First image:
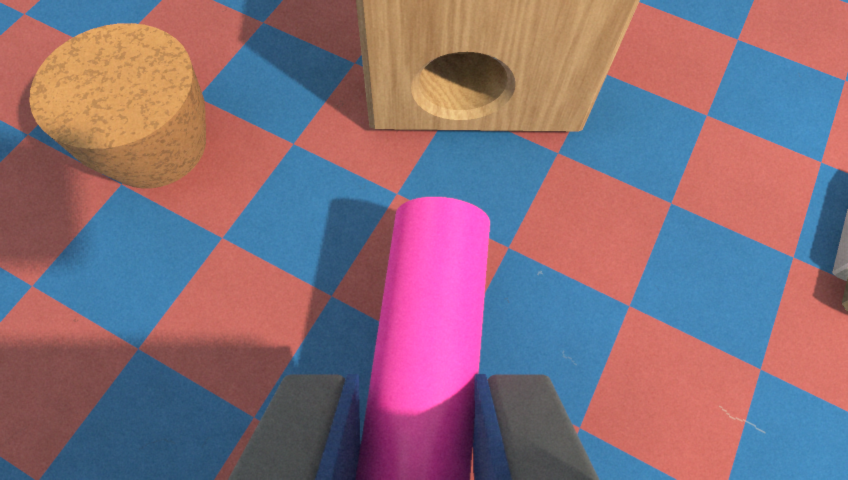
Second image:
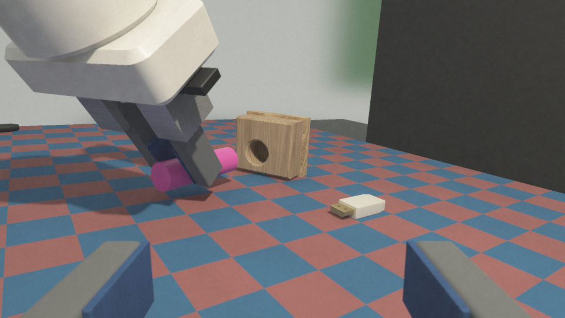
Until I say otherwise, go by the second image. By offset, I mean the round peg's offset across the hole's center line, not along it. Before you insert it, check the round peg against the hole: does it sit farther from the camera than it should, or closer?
Farther
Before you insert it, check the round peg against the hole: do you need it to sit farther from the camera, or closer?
Closer
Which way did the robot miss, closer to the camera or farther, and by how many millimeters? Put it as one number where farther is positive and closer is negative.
+4.8 mm
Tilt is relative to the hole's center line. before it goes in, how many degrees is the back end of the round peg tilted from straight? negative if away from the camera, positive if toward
-6°
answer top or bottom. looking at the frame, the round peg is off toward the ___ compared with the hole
top
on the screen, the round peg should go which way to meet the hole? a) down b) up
a
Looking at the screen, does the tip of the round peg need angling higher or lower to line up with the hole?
Higher
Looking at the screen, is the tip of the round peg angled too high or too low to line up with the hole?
Too low
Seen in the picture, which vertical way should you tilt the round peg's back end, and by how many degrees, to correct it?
Down, 2°
